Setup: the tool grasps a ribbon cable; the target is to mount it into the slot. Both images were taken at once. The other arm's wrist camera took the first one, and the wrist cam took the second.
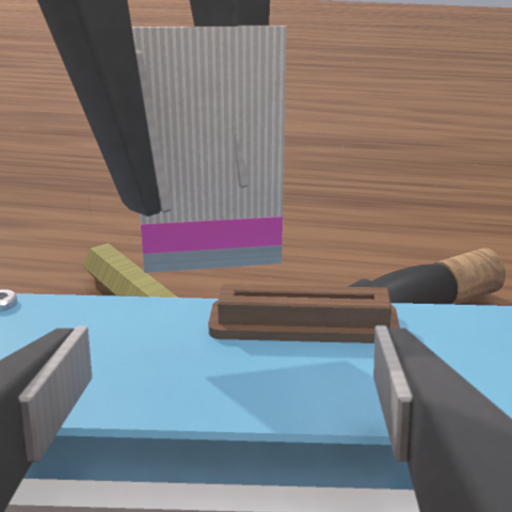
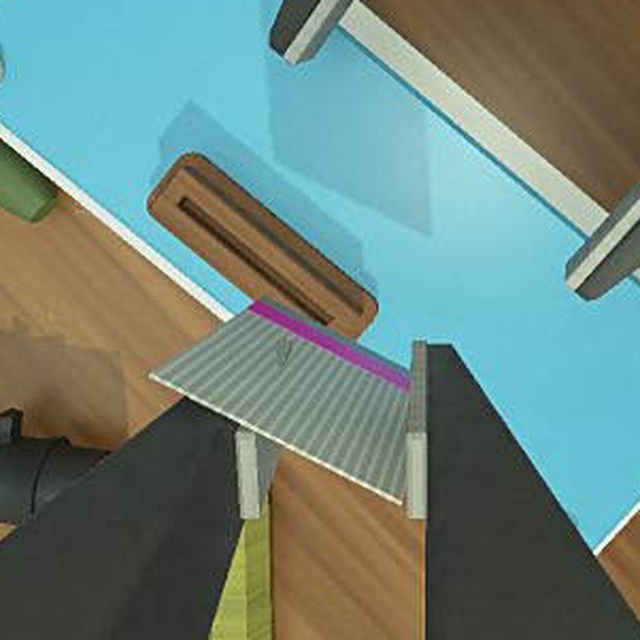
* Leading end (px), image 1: (214, 267)
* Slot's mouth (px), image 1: (304, 294)
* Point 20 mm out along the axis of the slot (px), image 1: (307, 201)
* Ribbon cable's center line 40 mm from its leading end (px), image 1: (208, 55)
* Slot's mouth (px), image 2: (254, 261)
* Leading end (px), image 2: (347, 340)
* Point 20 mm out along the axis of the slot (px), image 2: (218, 279)
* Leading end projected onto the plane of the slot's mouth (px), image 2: (353, 332)
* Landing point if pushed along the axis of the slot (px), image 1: (215, 295)
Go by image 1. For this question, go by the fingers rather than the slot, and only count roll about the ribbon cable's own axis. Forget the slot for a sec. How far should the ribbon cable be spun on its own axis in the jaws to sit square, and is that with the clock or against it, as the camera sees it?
26.9 degrees against the clock
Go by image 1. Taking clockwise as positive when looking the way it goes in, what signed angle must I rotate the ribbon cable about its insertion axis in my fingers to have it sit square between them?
-26.9°
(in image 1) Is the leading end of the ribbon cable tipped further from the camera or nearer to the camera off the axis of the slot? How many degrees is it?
Nearer, 1.6 degrees
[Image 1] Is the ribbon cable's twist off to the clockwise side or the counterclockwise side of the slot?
counterclockwise
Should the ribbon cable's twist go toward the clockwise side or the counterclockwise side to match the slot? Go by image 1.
clockwise
